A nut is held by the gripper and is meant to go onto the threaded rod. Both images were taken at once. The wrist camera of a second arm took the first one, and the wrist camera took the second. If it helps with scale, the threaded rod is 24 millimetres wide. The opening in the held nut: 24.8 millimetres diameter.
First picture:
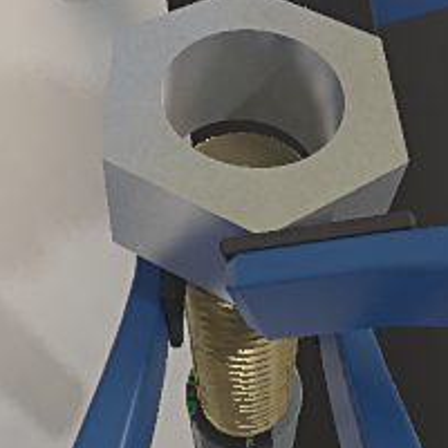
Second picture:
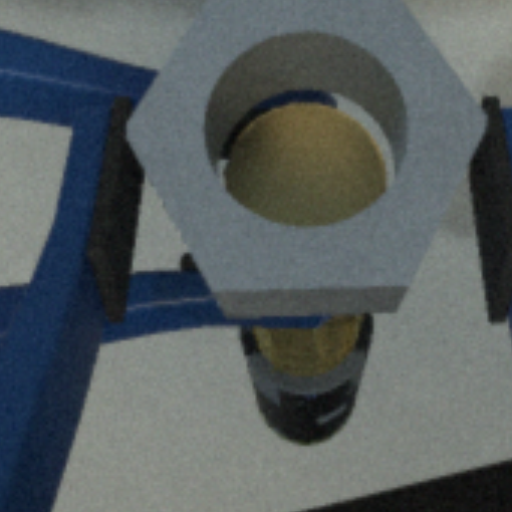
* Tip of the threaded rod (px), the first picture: (242, 186)
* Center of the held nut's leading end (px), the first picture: (242, 180)
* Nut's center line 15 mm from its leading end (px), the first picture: (250, 119)
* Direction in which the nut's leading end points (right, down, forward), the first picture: [-0.08, 0.62, 0.78]
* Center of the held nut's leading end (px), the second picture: (306, 172)
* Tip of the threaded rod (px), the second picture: (305, 176)
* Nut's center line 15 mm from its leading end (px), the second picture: (306, 138)
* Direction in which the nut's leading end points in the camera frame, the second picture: [0.01, 0.44, 0.90]
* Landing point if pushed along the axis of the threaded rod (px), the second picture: (306, 176)
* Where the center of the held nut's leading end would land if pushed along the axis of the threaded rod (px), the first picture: (242, 186)
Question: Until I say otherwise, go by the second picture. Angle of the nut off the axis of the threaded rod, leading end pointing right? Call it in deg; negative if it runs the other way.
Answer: 0
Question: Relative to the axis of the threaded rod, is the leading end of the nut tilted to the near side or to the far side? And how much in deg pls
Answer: 4 degrees to the far side
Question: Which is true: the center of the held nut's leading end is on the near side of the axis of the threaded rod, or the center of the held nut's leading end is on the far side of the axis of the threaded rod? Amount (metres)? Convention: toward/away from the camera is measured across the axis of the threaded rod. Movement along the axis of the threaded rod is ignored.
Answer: 0.0001 m to the near side
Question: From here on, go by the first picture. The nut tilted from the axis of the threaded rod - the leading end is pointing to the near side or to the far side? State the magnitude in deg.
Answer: 0 degrees
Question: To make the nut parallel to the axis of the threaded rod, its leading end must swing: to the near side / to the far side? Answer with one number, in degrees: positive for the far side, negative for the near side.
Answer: 0
